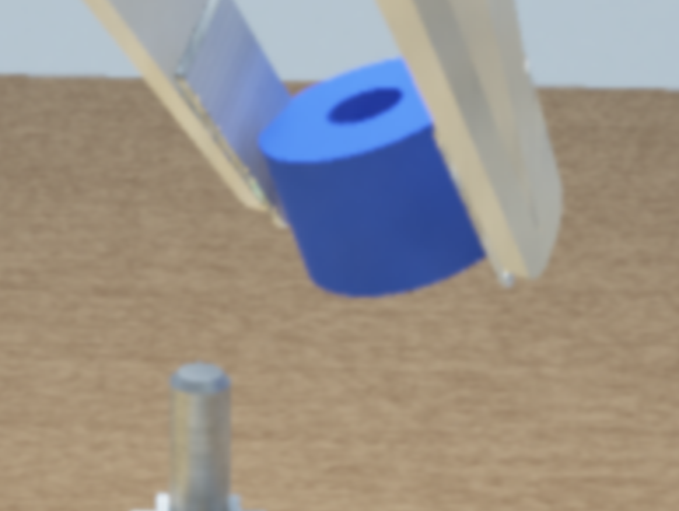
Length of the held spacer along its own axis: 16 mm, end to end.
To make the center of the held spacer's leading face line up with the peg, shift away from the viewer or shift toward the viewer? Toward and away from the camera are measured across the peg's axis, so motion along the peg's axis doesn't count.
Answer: toward
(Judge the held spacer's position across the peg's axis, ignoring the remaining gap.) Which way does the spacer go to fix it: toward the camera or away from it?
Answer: Toward the camera, 12 mm.
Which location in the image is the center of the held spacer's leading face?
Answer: (411, 239)
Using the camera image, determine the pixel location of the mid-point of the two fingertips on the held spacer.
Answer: (406, 212)
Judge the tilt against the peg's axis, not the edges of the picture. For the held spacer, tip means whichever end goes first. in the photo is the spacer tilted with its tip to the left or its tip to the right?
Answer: right
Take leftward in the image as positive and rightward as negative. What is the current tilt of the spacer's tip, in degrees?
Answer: -20°
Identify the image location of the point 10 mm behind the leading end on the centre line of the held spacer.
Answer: (382, 156)
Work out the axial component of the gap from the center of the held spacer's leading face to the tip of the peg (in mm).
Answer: 10
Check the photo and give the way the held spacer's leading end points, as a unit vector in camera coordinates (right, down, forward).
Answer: [0.34, 0.88, 0.34]
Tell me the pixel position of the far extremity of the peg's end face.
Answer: (201, 363)
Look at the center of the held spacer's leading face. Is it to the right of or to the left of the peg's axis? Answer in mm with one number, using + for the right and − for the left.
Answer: +21
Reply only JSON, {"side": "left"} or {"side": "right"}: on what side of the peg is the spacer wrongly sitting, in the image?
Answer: {"side": "right"}
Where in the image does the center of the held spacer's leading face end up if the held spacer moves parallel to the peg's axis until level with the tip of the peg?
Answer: (406, 331)
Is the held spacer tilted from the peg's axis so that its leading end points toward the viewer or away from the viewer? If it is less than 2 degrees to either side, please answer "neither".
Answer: away
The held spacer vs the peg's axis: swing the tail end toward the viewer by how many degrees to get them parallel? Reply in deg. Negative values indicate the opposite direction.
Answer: -7
